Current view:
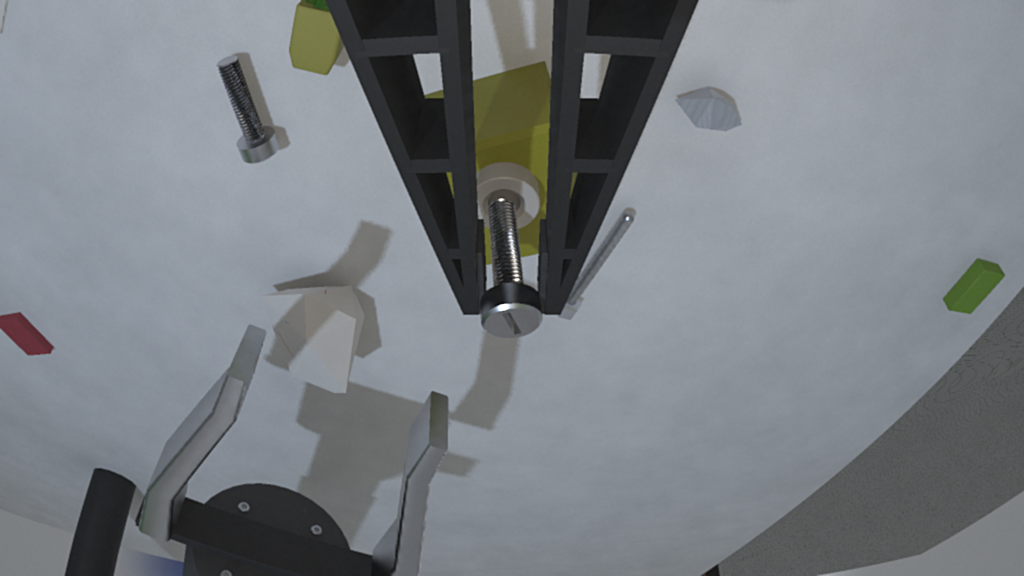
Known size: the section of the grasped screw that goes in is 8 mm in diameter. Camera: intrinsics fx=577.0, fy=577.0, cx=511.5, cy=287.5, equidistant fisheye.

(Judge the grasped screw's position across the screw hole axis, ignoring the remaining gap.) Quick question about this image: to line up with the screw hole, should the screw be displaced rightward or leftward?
It should be displaced rightward.

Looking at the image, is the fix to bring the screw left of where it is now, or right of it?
The fix is to bring it right.

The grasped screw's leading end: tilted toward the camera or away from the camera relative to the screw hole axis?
toward

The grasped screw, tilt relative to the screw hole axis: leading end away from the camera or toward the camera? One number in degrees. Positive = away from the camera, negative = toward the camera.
-6

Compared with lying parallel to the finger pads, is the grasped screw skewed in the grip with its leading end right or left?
left

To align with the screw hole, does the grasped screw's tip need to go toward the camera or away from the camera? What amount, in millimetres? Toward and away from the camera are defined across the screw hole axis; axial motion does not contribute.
0 mm

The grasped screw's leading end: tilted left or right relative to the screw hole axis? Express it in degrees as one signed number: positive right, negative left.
-4

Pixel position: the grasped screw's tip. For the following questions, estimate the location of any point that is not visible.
(501, 207)

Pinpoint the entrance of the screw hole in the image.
(504, 205)

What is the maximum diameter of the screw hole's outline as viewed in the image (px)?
33 px

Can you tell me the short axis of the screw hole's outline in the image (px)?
25 px

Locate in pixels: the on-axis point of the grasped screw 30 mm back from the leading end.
(509, 293)

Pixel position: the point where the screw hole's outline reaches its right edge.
(520, 206)

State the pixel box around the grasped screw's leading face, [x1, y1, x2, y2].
[488, 198, 515, 216]

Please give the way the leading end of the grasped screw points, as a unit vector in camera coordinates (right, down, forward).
[-0.07, -0.81, 0.58]

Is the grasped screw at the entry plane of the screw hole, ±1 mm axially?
yes

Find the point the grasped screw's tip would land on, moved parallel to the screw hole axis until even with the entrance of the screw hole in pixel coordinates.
(501, 206)

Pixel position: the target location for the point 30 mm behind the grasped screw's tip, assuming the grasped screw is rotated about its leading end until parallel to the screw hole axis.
(500, 285)
